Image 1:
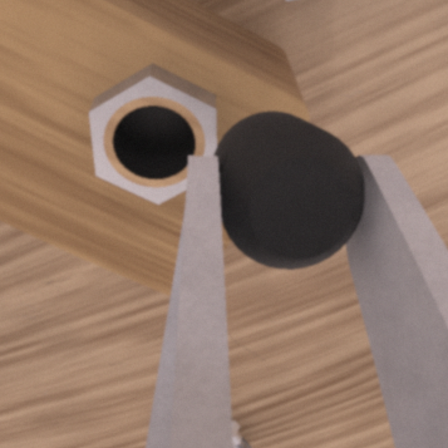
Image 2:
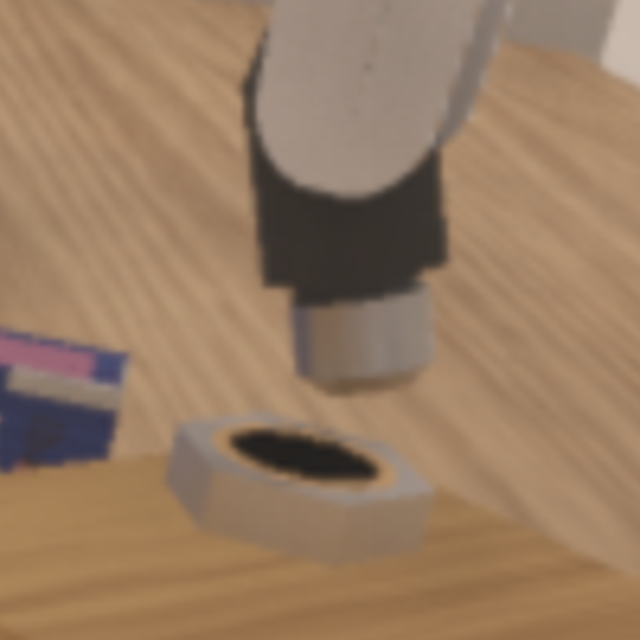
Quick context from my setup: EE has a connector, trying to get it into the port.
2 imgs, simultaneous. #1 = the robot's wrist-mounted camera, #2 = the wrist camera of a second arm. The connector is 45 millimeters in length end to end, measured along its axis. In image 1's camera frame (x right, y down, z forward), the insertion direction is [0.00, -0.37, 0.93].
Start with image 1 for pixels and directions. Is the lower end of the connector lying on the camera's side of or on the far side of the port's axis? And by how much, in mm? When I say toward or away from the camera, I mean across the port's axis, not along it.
2 mm to the far side
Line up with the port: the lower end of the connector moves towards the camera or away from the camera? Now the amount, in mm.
2 mm towards
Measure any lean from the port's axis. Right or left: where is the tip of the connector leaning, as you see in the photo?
left
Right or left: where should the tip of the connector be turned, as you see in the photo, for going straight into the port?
right
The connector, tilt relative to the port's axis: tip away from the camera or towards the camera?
away
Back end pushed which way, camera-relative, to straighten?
Away from the camera.
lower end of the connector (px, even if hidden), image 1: (262, 159)
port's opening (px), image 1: (154, 143)
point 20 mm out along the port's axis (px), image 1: (147, 193)
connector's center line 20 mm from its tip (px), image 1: (276, 176)
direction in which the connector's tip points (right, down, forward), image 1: [-0.02, -0.04, 1.00]
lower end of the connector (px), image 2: (366, 385)
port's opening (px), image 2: (304, 456)
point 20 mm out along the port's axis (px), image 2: (345, 290)
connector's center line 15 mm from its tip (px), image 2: (354, 264)
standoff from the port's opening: 4 mm
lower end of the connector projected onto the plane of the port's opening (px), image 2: (359, 415)
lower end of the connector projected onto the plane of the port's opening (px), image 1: (260, 150)
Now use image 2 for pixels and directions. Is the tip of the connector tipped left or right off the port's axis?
right
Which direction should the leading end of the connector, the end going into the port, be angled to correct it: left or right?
left
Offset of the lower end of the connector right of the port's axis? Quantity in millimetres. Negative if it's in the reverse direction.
+5
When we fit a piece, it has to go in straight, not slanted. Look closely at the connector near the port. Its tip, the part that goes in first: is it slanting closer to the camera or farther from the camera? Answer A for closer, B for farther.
A
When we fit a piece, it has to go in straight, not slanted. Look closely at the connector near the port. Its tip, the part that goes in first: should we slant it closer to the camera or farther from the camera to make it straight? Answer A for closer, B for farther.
B
